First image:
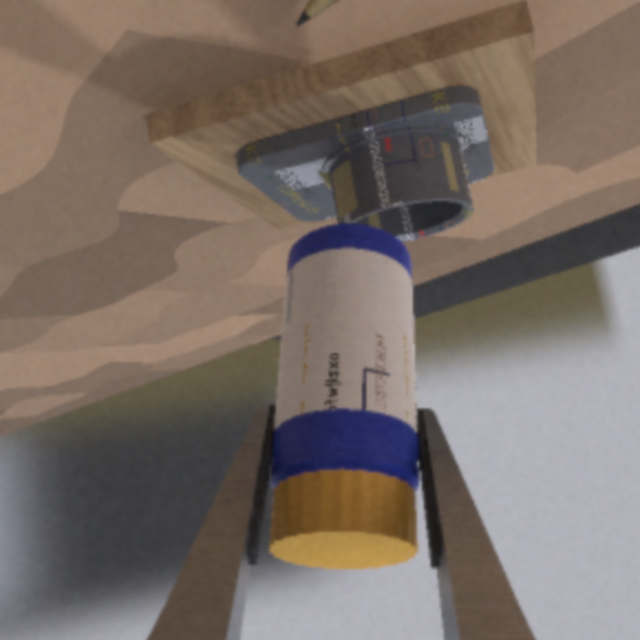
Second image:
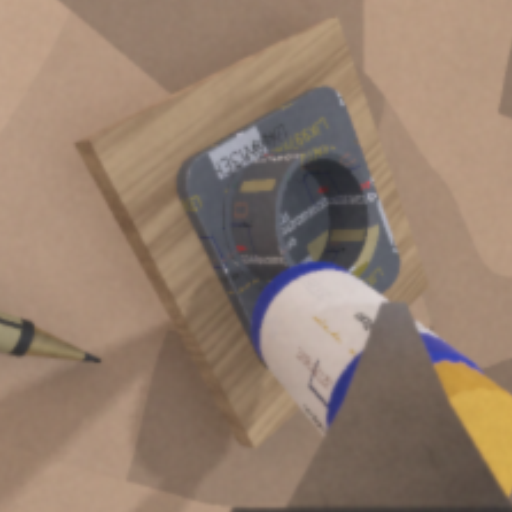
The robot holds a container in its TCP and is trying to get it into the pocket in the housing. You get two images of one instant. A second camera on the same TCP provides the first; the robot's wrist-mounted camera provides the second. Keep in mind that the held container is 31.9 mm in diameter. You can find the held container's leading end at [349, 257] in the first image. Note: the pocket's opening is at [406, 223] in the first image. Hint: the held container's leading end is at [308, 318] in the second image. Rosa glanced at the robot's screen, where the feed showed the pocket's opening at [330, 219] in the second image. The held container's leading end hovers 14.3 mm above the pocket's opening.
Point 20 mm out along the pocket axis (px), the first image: [418, 287]
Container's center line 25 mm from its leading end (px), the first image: [347, 340]
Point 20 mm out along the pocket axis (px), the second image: [381, 218]
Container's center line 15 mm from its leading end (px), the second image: [330, 339]
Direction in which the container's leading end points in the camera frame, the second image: [-0.45, -0.38, 0.81]
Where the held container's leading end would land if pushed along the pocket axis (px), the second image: [272, 314]
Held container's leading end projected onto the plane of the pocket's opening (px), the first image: [340, 205]
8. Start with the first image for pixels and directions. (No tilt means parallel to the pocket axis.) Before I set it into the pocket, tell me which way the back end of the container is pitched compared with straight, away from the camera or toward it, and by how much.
Toward the camera by 23°
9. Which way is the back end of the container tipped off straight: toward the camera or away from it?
The back end is tipped toward the camera.
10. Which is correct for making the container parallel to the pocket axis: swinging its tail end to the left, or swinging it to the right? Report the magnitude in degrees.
Right, 8°
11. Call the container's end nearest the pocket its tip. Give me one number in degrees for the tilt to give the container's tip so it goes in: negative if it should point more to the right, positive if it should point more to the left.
+8°
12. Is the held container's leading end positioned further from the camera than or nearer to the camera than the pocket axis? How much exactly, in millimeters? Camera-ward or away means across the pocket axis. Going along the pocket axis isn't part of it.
Nearer, 29.2 mm
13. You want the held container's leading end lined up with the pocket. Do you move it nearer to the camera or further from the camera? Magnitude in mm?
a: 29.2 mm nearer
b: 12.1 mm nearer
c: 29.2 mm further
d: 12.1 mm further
c
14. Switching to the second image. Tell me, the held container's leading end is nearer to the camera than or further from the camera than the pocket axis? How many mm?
Nearer, 20.6 mm
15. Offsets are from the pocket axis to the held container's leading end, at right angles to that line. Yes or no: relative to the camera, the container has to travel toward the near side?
No
